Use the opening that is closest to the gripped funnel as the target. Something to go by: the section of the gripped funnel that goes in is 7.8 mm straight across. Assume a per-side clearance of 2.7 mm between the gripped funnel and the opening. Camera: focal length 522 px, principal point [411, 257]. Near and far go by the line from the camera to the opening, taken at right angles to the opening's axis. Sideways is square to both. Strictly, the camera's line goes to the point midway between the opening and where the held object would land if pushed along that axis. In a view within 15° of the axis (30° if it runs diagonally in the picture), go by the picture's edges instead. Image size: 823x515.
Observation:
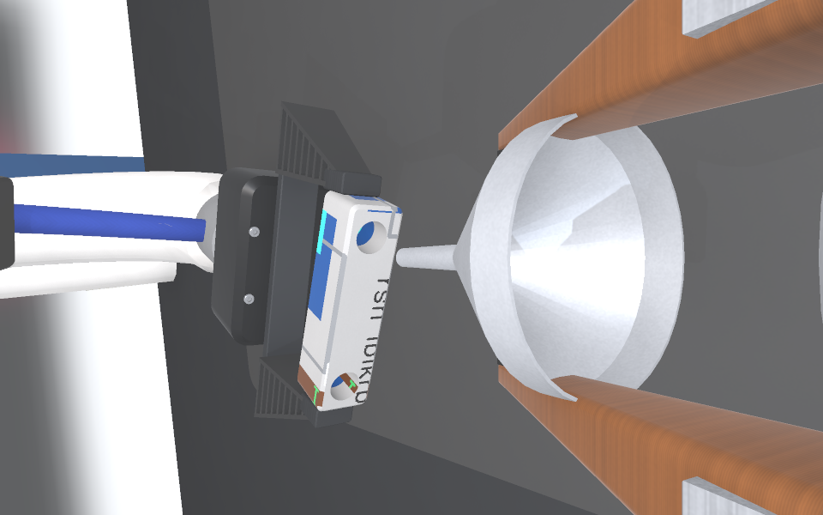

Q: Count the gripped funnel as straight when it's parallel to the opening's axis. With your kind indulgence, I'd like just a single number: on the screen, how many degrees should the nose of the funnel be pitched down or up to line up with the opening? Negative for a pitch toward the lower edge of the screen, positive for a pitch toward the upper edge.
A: +18°
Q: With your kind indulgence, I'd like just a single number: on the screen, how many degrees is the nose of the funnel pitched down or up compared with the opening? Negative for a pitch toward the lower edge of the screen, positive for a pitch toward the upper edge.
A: -18°
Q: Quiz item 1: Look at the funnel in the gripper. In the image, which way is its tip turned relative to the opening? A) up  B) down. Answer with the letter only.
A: B
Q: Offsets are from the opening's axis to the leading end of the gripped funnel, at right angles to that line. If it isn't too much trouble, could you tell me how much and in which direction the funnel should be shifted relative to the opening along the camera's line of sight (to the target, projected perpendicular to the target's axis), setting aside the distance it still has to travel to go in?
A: 4.5 mm away from the camera
